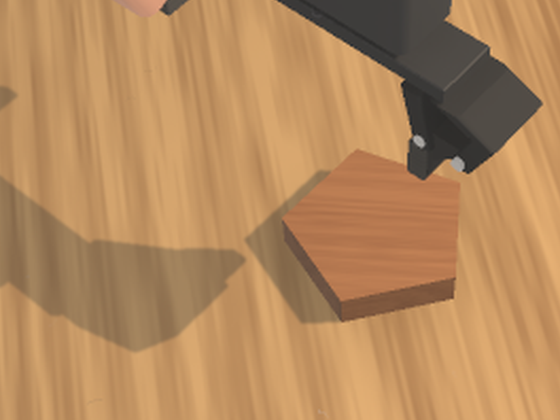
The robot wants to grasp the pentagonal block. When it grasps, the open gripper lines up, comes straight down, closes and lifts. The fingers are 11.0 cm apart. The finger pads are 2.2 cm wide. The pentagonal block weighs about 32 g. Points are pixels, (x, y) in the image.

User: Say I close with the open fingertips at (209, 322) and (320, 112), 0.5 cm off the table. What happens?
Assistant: A finger catches its edge, and pushes it aside.
